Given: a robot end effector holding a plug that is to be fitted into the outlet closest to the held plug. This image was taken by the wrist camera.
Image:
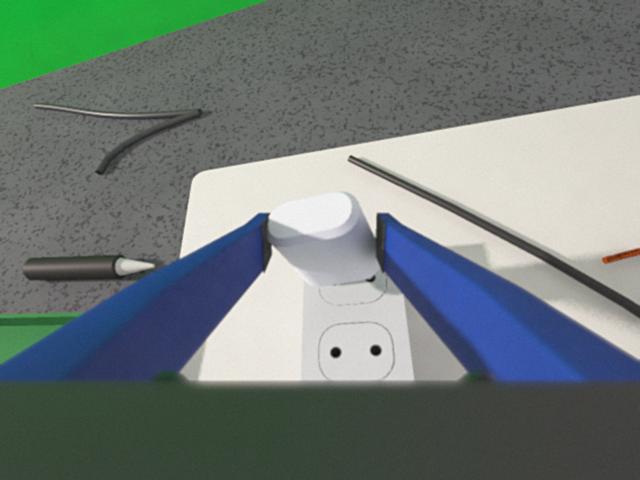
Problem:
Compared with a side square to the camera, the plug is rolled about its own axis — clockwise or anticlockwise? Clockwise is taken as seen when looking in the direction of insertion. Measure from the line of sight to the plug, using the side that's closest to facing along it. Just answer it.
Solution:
Clockwise
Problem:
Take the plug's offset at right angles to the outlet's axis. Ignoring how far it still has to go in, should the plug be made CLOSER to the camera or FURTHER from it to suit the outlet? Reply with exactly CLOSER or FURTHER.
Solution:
FURTHER
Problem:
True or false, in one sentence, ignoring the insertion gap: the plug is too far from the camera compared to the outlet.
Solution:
False, it is not too far from the camera.
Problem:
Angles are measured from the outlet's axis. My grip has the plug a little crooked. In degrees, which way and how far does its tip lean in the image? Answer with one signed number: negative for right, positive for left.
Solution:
-10°
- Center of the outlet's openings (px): [352, 279]
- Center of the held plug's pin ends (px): [351, 278]
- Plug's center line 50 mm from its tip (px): [318, 229]
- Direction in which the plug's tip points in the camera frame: [0.34, 0.49, 0.81]
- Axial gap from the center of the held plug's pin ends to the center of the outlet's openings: 3.5 mm
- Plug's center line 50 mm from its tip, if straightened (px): [339, 222]
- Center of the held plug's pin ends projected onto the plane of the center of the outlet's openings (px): [352, 281]
